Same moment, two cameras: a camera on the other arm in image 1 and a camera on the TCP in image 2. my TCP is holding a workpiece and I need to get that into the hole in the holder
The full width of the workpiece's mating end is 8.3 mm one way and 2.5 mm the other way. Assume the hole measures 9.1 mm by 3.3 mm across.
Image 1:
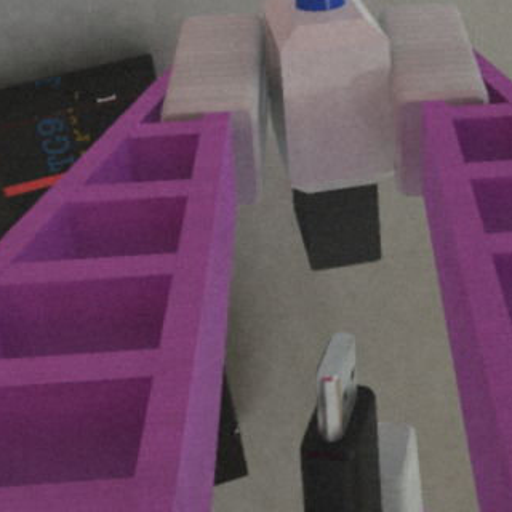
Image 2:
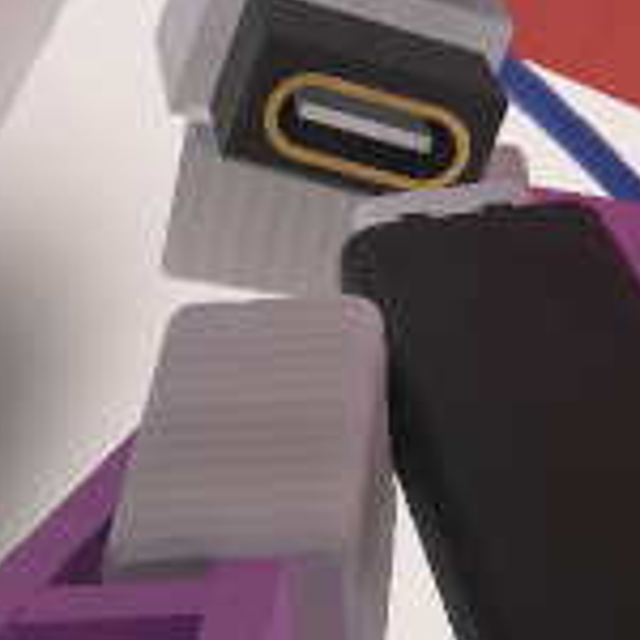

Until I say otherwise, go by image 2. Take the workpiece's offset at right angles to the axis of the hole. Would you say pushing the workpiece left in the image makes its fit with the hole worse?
No

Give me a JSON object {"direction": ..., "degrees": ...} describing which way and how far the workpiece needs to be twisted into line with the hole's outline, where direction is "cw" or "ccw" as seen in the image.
{"direction": "cw", "degrees": 23}

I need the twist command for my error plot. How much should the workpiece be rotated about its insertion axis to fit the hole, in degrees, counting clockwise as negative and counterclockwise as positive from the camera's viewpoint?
-23°

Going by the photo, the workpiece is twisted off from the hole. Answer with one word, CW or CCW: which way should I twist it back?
CW
